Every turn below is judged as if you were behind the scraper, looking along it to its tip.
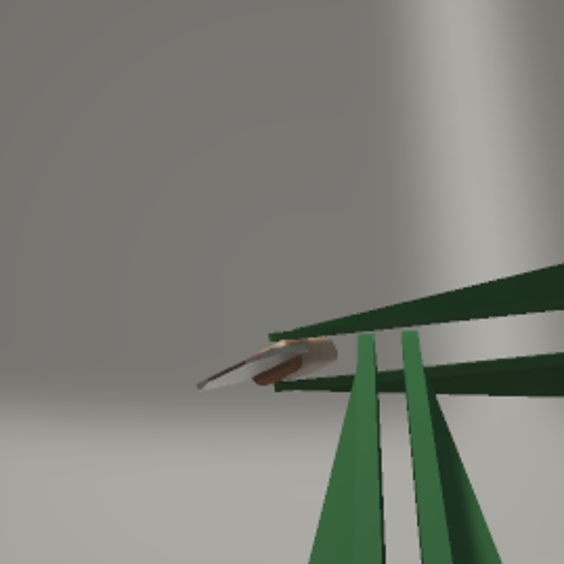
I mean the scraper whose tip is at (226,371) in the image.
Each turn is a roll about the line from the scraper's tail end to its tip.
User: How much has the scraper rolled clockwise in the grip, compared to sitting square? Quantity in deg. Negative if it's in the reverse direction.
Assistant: 19
